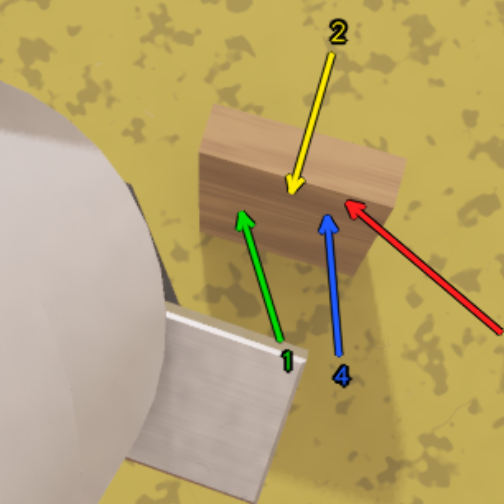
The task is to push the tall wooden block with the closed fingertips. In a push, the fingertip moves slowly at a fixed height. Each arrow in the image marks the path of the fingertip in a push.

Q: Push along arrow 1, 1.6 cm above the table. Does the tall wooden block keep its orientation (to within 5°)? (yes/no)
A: no
